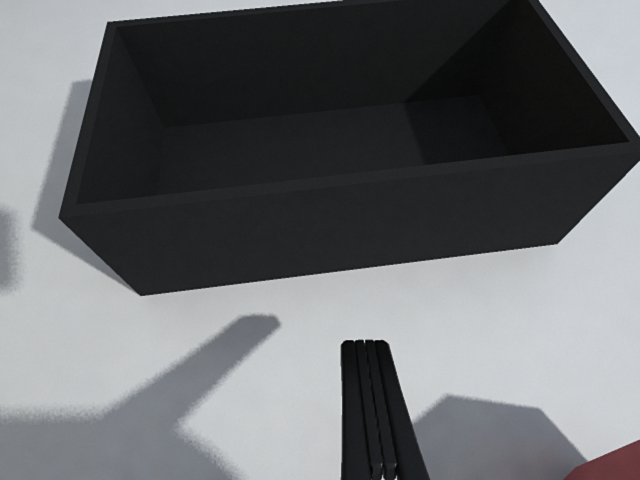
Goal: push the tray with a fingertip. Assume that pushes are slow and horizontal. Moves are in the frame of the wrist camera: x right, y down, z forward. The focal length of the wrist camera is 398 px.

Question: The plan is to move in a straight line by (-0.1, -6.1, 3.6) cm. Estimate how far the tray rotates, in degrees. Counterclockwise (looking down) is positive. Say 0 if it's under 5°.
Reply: 0
